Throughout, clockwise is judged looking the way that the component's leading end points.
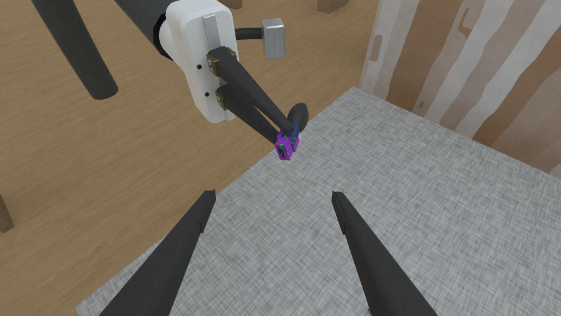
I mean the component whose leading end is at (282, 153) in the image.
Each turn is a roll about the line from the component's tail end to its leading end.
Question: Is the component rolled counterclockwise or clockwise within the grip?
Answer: Clockwise
